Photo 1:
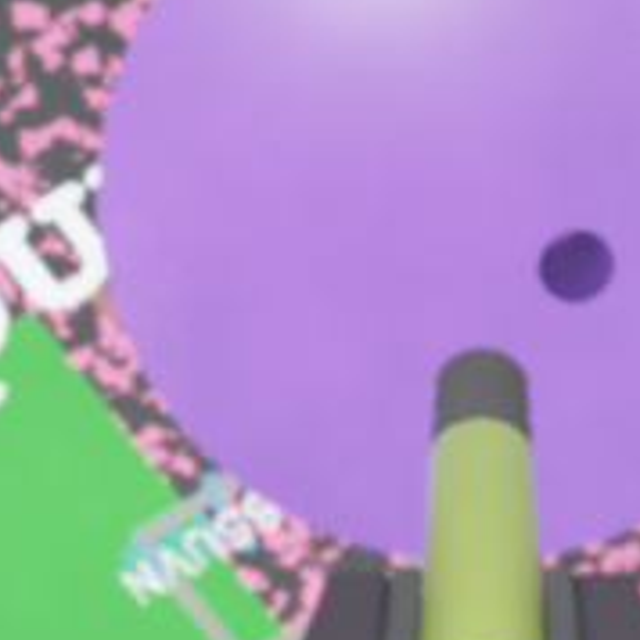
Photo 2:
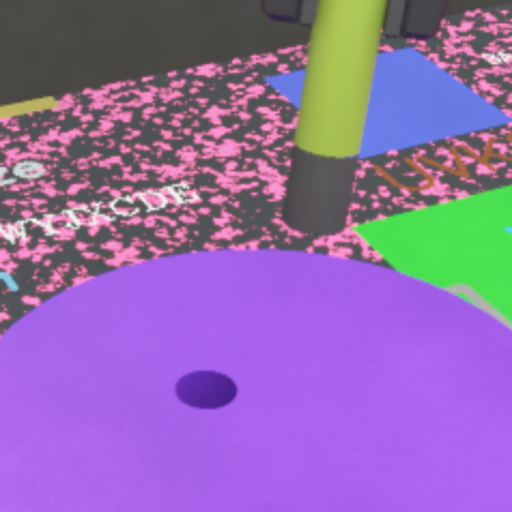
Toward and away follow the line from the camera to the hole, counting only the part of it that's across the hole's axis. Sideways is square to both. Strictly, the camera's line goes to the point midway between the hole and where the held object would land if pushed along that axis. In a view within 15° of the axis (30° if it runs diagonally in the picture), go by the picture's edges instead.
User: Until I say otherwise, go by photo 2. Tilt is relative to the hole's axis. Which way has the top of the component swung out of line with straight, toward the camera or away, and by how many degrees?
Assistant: Away from the camera, 11°
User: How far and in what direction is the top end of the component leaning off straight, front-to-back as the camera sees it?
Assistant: 11° away from the camera
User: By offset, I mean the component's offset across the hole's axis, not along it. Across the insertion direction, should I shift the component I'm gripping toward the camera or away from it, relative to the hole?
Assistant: I should shift it toward the camera.
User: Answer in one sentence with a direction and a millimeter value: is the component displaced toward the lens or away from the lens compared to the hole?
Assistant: It is displaced 2.6 mm away from the lens.
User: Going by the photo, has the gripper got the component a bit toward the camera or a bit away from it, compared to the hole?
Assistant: A bit away from the camera, 2.6 mm.
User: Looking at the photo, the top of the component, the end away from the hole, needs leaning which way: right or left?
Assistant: left
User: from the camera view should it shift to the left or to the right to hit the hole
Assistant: to the left
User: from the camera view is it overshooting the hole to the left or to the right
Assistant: to the right
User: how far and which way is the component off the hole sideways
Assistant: 16.3 mm right
